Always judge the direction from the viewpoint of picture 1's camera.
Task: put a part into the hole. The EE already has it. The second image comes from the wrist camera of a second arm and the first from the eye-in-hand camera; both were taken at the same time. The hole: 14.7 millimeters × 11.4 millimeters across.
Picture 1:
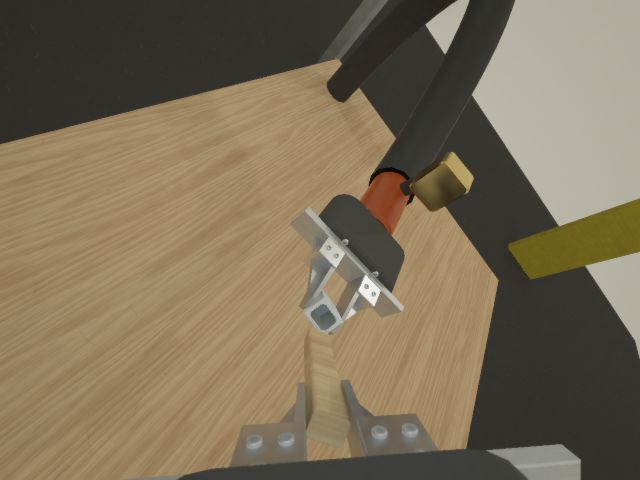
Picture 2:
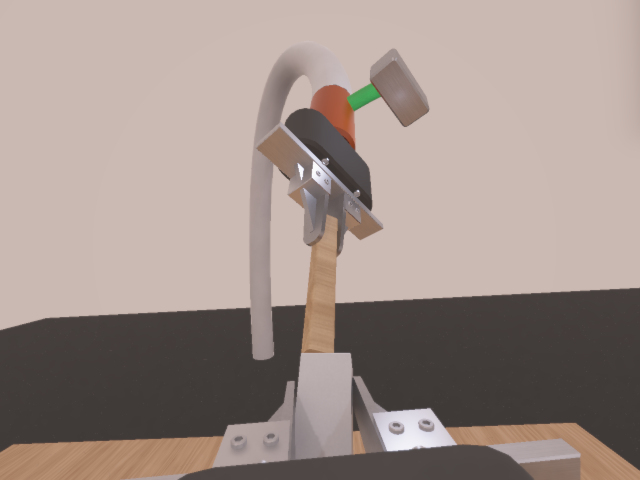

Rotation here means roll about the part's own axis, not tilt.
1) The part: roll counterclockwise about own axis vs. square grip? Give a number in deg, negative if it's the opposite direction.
-22
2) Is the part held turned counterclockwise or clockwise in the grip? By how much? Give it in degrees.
22° clockwise
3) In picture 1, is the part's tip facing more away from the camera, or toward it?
away
